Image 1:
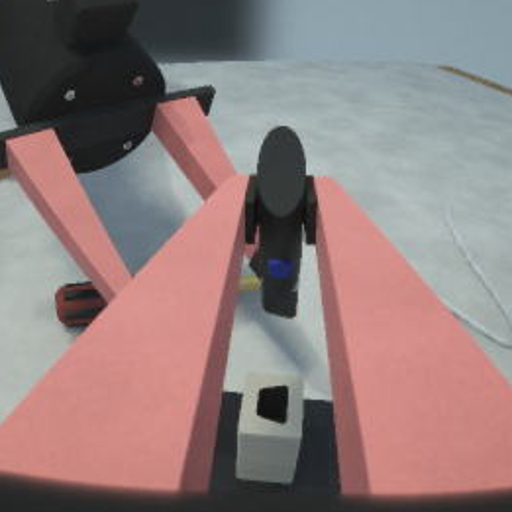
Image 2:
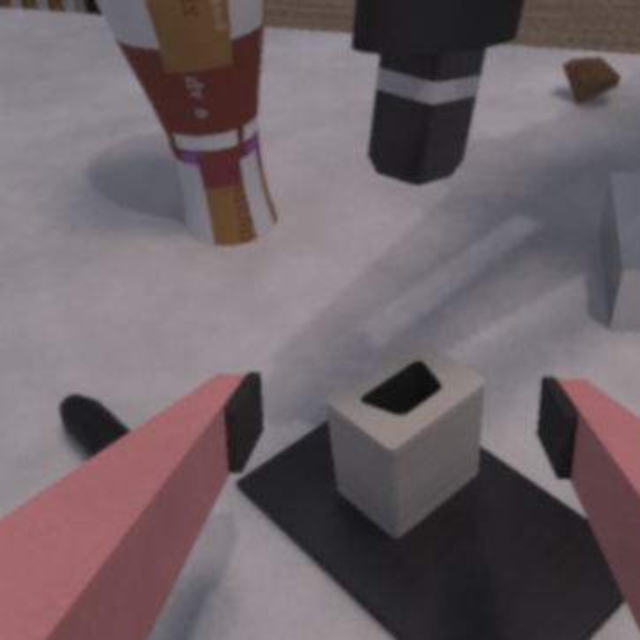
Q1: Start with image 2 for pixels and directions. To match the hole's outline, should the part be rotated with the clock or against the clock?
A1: with
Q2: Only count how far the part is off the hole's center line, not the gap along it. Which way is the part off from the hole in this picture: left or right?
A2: right
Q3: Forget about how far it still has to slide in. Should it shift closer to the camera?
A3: Yes
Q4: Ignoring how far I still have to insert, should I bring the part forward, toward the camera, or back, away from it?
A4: I should bring it forward.
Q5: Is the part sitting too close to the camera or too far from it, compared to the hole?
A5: Too far
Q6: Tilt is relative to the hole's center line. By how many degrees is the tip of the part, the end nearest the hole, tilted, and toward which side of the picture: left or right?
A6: 10° to the left
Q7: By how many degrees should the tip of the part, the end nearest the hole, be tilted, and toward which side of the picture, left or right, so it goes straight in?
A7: 10° to the right
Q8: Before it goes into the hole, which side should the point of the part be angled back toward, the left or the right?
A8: It should be angled back toward the right.
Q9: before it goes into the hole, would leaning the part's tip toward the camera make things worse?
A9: yes
